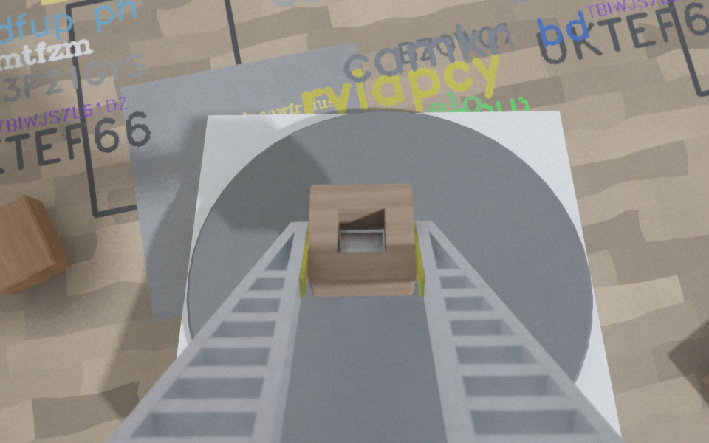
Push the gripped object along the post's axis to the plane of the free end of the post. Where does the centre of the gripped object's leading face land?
(362, 250)
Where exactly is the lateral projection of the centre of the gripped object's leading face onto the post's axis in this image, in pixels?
(362, 250)
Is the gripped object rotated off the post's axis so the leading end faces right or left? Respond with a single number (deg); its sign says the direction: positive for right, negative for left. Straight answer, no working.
0
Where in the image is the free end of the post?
(362, 251)
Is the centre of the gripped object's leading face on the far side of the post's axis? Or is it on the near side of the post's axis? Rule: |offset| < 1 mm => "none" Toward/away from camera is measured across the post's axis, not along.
none
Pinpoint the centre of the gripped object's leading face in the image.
(362, 249)
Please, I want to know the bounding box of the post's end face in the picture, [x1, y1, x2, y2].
[341, 232, 383, 271]
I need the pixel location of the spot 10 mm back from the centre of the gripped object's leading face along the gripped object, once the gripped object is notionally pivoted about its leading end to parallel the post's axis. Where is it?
(361, 230)
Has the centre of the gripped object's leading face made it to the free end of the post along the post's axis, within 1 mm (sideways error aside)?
Yes
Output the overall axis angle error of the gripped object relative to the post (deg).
0°
